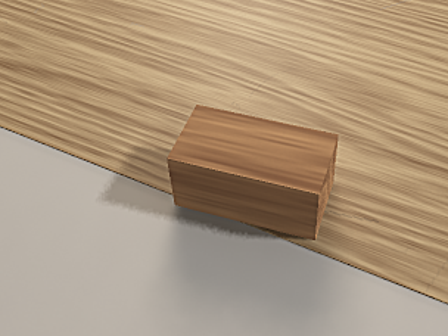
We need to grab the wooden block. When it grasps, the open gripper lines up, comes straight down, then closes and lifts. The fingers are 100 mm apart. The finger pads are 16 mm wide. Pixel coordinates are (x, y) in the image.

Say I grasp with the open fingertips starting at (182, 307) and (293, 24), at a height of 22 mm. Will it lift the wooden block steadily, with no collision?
No
